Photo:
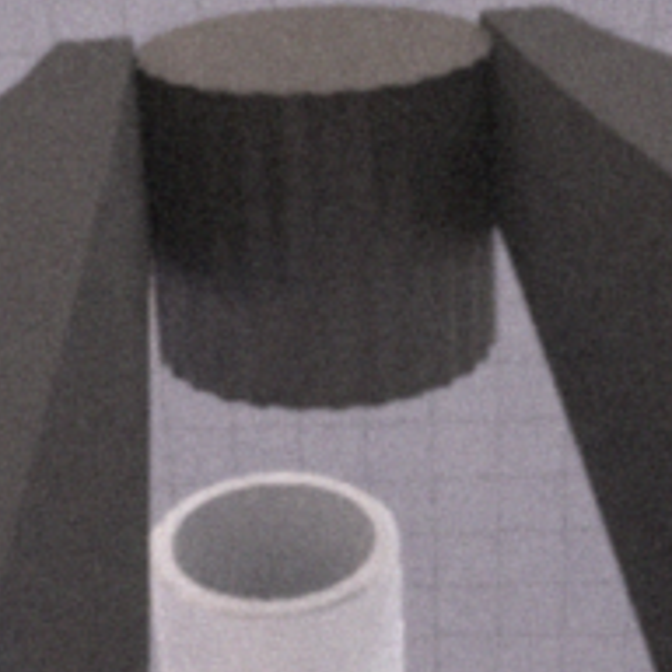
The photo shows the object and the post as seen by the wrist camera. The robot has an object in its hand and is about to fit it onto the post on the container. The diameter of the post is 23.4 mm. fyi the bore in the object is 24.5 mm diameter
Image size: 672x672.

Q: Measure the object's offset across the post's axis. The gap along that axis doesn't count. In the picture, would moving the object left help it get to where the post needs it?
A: Yes
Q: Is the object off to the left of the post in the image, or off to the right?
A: It's off to the right.
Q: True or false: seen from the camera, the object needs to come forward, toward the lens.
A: True
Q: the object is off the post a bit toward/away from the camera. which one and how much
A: away, 2.1 mm
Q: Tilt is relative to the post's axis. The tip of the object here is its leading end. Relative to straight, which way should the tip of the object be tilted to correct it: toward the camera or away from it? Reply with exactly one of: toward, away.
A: away
